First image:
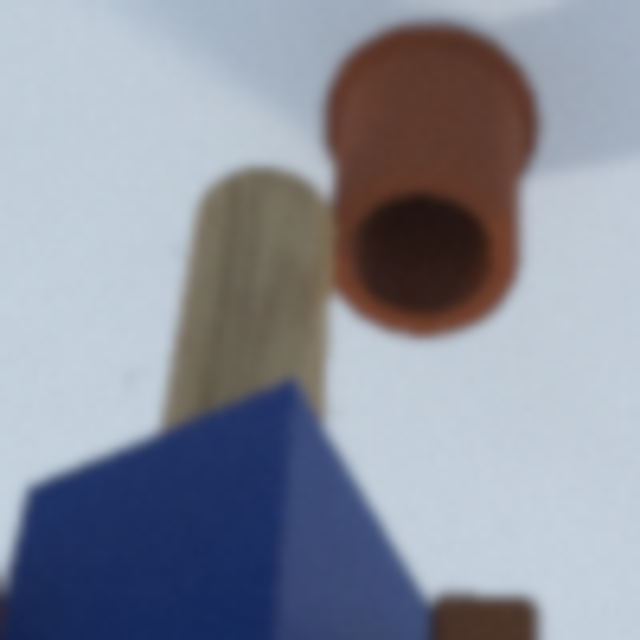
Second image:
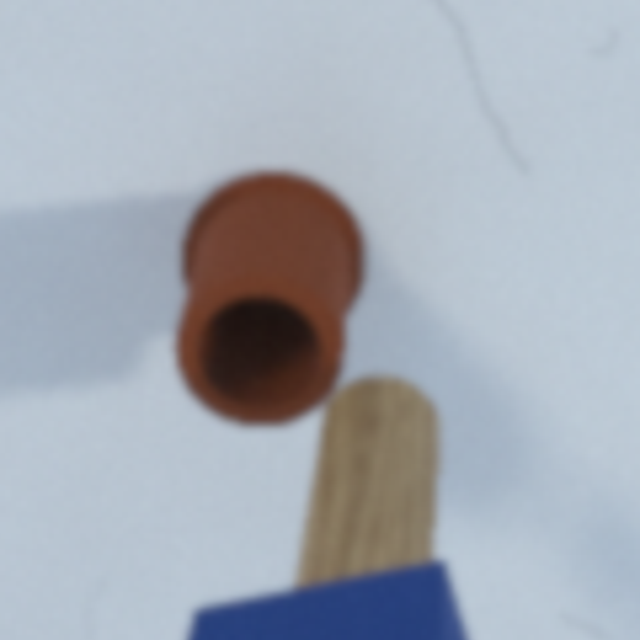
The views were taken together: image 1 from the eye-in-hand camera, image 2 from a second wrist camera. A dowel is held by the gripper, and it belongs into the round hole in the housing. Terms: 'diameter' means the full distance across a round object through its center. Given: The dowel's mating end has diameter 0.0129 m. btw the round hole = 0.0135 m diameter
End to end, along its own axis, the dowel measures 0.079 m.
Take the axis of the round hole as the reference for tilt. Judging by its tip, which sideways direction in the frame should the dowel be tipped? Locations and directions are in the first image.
Right

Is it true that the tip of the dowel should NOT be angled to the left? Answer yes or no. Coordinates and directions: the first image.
yes

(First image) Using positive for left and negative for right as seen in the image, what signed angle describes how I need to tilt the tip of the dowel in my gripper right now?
-2°

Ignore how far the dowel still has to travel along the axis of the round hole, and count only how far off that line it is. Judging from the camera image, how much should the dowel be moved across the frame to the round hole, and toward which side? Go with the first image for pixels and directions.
15 mm toward the right

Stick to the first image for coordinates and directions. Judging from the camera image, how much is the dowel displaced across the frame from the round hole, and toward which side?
15 mm toward the left

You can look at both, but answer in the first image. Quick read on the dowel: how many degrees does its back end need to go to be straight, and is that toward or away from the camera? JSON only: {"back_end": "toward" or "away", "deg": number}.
{"back_end": "away", "deg": 2}

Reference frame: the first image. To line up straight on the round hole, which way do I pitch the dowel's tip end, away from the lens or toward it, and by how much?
Toward the lens, 2°

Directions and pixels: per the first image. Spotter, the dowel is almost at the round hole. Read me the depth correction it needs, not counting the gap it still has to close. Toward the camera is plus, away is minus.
-3 mm

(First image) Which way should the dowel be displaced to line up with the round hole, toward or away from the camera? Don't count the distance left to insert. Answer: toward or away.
away

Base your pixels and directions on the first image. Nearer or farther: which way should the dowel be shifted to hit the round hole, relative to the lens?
Farther
